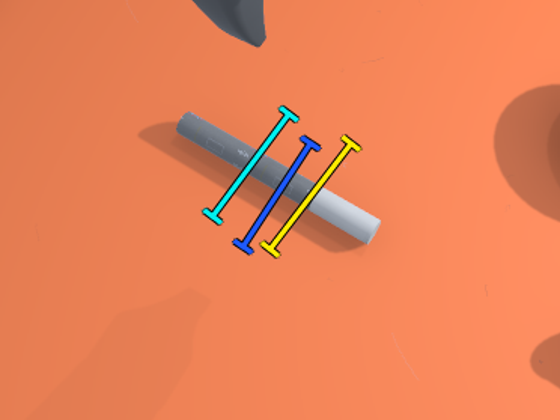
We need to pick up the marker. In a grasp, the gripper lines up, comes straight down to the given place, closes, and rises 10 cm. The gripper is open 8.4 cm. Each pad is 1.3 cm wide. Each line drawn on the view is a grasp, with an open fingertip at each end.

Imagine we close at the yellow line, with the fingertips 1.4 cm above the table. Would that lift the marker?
No.
